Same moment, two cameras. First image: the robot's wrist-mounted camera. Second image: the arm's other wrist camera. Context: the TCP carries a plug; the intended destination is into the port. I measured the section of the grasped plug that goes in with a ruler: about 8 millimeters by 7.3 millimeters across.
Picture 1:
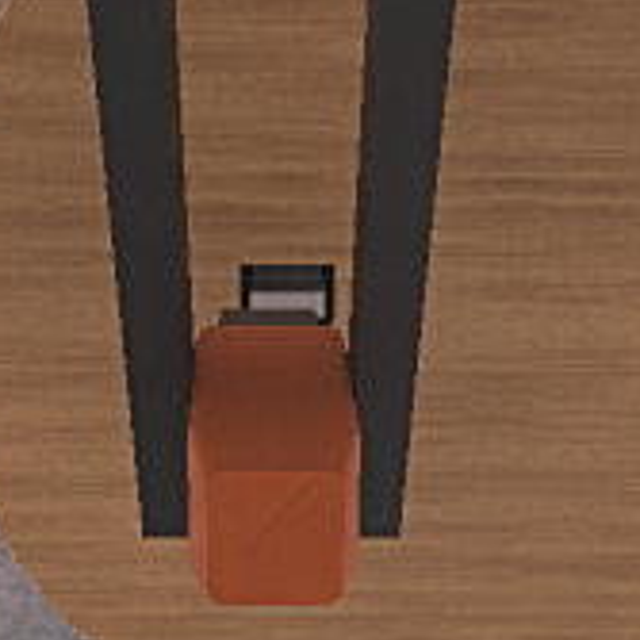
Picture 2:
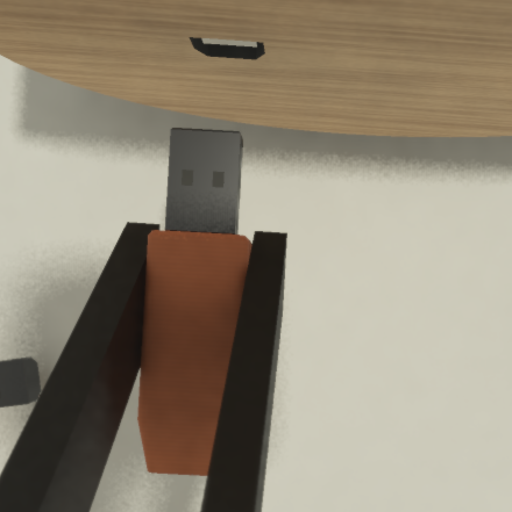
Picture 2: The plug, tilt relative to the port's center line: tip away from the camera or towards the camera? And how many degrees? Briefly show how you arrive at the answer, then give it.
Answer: Tip at [209, 135]
30 mm back along its center line: [194, 387]
If it were straight, that would be at [192, 387]
The difference has a component of 0.5 px towards the camera
At about 1.08 px/mm, that's 0.5 / 1.08 = 0.5 mm
Its rear end leans asin(0.5 / 30) = 1° that way, so its tip points away from the camera
Answer: 1° away
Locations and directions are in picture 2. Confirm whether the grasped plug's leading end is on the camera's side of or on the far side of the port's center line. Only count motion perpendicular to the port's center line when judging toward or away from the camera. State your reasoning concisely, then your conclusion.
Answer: Picture 2: tip at [209, 135], port at [229, 49]
Picture 1: tip at [268, 351], port at [287, 307]
Let g be the gap along the axis, d the offset away from picture 2's camera, and s the offset to the right in picture 2
s ≈ -1.6 mm
In picture 2 it looks 10.0 mm out along the axis: 0.97 g + 0.26 d = 10.0
In picture 1 it looks 3.5 mm out along the axis: 0.29 g + 0.95 d + 0.14 s = 3.5
Solving: g = 10.1 mm, d = 0.8 mm
Answer: Far side
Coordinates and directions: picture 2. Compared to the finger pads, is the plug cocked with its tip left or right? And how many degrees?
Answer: 1° left
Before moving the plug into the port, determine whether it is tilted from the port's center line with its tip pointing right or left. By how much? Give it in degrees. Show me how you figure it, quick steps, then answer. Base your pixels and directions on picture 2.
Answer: Tip at [209, 135]
30 mm back along its center line: [194, 387]
If it were straight, that would be at [192, 387]
The difference has a component of 2.9 px right
At about 8.52 px/mm, that's 2.9 / 8.52 = 0.3 mm
Its rear end leans asin(0.3 / 30) = 1° that way, so its tip points left
Answer: 1° left
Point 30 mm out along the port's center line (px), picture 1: [291, 429]
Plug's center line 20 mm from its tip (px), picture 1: [271, 434]
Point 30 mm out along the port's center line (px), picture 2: [211, 303]
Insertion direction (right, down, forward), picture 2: [0.07, -1.00, -0.01]
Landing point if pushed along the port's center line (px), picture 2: [215, 49]
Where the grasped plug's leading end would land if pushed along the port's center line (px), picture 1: [268, 314]
